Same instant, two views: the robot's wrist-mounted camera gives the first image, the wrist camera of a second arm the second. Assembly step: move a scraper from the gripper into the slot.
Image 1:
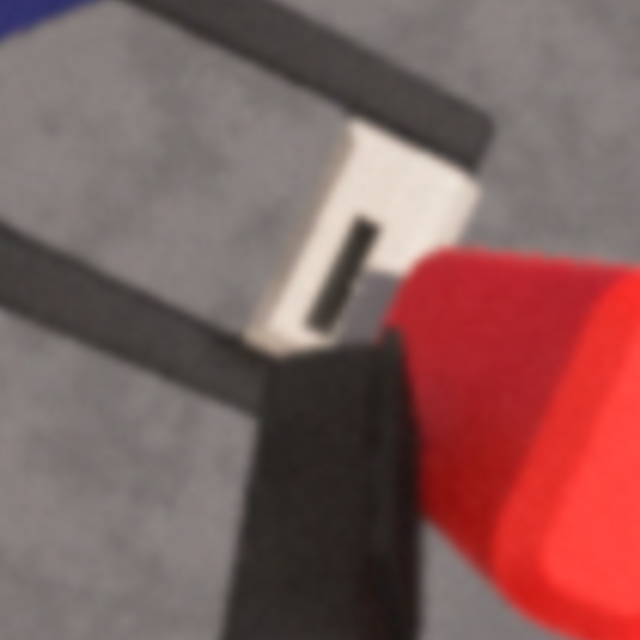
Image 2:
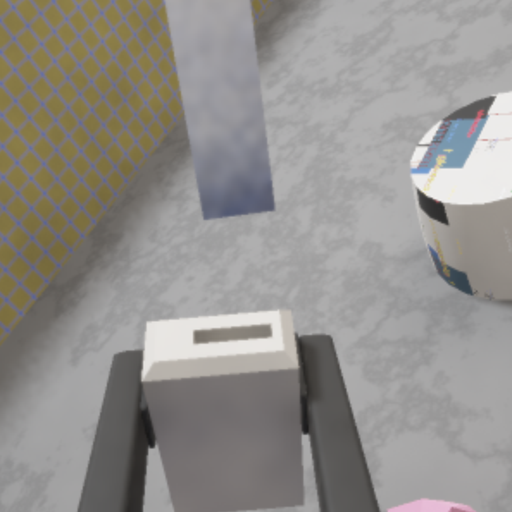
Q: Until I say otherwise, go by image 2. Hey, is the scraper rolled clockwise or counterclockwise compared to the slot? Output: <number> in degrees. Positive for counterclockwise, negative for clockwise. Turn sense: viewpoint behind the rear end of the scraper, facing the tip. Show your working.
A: Across its tip, its midline runs from (203, 219) to (275, 209)
Matched to the slot, that would run from (203, 219) to (275, 210)
So it's rolled about 1° counterclockwise
So: +1

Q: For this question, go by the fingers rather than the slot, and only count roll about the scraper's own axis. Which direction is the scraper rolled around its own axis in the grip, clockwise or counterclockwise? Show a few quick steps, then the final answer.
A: Across its tip, its midline runs from (203, 219) to (275, 209)
Square in the fingers, that would run from (208, 226) to (269, 202)
So it's rolled about 30° clockwise
So: clockwise

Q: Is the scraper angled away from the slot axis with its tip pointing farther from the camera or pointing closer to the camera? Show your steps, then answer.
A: If it were straight, the scraper would be seen about 54° from end-on
It's seen about 65° from end-on
Its rear end leans 65 - 54 = 11° farther from the camera, so its tip points closer to the camera
So: closer

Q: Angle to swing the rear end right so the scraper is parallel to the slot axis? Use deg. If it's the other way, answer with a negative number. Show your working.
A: Tip at (239, 214)
30 mm back along its center line: (212, 33)
If it were straight, that would be at (222, 43)
The difference has a component of 8.5 px left
At about 6.92 px/mm, that's 8.5 / 6.92 = 1.2 mm
Its rear end leans asin(1.2 / 30) = 2° that way, so its tip points right
So: +2

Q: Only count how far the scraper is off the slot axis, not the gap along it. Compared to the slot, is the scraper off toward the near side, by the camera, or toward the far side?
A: Toward the far side, 4.2 mm.

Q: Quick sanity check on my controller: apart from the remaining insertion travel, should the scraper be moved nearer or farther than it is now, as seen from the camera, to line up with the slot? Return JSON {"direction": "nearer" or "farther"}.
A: {"direction": "nearer"}
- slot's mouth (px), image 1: (342, 276)
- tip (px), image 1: (344, 321)
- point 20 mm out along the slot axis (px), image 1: (325, 274)
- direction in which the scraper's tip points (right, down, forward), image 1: [-0.19, 0.06, 0.98]
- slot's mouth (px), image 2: (232, 333)
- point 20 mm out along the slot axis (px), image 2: (222, 249)
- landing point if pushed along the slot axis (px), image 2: (249, 315)
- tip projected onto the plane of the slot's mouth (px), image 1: (363, 319)

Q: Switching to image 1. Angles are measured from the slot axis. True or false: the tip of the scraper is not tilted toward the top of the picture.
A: False

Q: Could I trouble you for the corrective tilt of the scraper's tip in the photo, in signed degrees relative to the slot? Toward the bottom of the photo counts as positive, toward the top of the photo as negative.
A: +2°
